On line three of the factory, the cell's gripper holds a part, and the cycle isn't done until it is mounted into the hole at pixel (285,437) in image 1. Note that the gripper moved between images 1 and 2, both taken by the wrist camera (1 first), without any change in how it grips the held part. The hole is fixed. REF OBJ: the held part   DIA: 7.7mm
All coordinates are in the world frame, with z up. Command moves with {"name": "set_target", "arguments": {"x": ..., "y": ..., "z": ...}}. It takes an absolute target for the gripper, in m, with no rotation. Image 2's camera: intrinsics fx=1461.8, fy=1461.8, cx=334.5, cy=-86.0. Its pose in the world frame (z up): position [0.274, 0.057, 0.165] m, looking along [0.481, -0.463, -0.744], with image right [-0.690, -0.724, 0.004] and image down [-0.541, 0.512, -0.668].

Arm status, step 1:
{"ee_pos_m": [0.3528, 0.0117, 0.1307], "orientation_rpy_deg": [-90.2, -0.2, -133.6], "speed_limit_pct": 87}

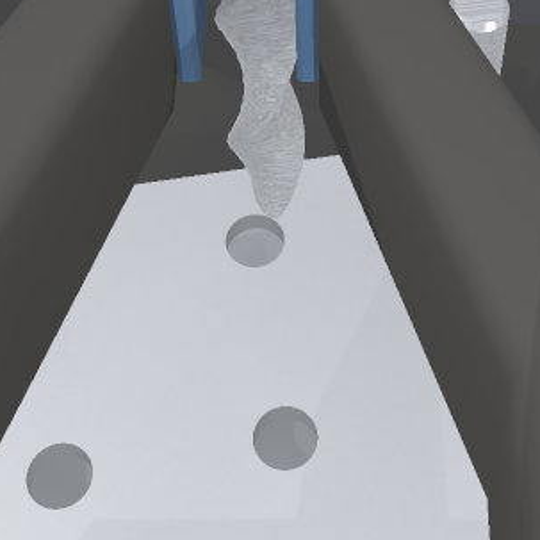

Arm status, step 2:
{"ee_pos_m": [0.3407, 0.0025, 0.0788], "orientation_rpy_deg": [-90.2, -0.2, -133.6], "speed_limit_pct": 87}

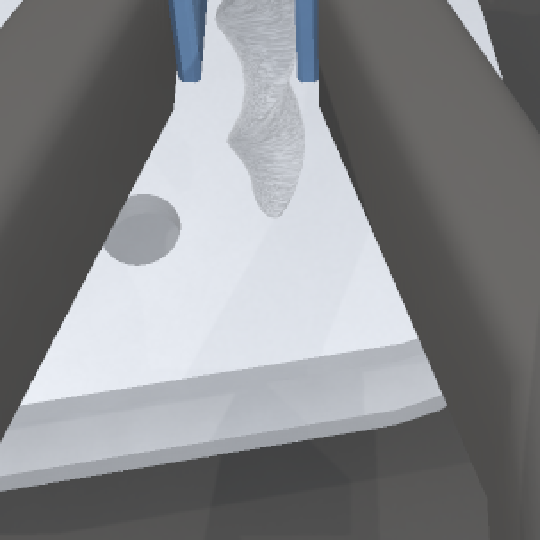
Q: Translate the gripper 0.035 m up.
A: {"name": "set_target", "arguments": {"x": 0.3407, "y": 0.0025, "z": 0.1138}}
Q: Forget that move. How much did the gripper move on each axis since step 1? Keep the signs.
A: [-0.0121, -0.0092, -0.0519]
